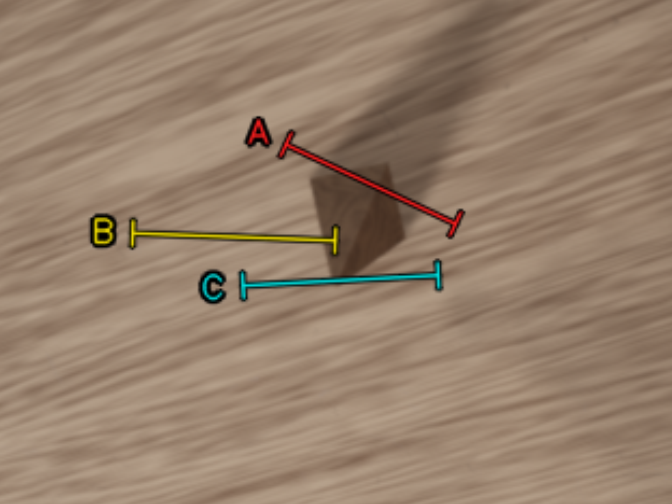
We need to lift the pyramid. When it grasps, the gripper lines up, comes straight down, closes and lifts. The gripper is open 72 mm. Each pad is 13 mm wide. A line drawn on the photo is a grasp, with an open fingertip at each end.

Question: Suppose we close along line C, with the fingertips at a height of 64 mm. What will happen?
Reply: It's held firmly, and lifts cleanly.
